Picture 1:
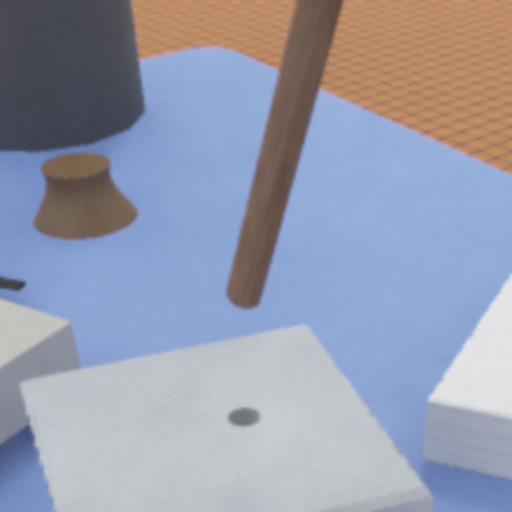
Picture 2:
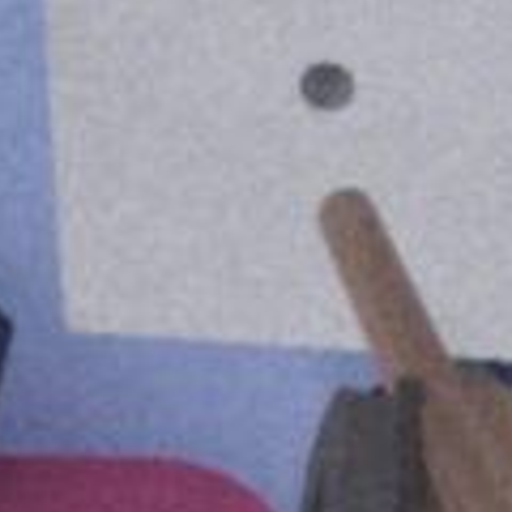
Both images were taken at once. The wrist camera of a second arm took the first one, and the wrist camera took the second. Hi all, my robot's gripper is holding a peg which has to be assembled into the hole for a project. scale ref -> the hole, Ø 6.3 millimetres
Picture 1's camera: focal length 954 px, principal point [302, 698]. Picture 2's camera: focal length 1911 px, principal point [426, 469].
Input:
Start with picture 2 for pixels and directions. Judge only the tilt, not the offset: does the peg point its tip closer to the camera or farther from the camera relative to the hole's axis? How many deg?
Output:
farther, 15°

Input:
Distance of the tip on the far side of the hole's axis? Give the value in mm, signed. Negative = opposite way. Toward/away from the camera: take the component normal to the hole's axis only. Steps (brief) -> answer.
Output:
Picture 2: tip at [344, 213], hole at [327, 86]
Picture 1: tip at [241, 301], hole at [244, 417]
Let g be the gap along the axis, d the offset away from picture 2's camera, and s the offset to the right in picture 2
s ≈ 2.8 mm
In picture 2 it looks 11.9 mm out along the axis: 0.54 g + 0.84 d - 0.01 s = 11.9
In picture 1 it looks 18.2 mm out along the axis: 0.85 g - 0.12 d - 0.52 s = 18.2
Solving: g = 23.0 mm, d = -0.6 mm
Answer: -0.6

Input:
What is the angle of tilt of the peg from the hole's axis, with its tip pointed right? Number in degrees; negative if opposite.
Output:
-11
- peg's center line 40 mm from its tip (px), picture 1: [311, 32]
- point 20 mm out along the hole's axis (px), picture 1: [235, 312]
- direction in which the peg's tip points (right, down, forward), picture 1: [-0.28, 0.56, 0.78]
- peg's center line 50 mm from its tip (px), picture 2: [455, 455]
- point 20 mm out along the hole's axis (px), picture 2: [317, 196]
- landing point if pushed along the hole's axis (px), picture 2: [354, 84]
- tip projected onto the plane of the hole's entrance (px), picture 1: [251, 424]
